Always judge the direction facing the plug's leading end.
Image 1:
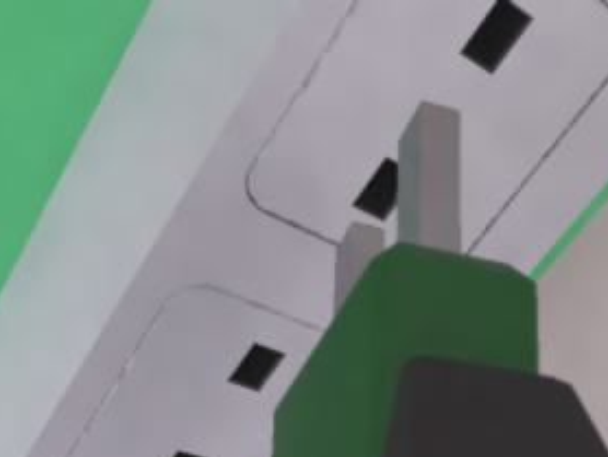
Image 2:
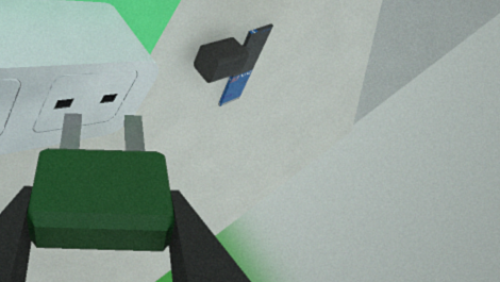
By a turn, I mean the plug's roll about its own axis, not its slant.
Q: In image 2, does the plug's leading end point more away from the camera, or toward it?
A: Away

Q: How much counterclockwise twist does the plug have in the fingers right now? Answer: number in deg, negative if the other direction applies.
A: 0.3

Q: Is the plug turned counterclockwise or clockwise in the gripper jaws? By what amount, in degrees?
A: 0.3 degrees counterclockwise
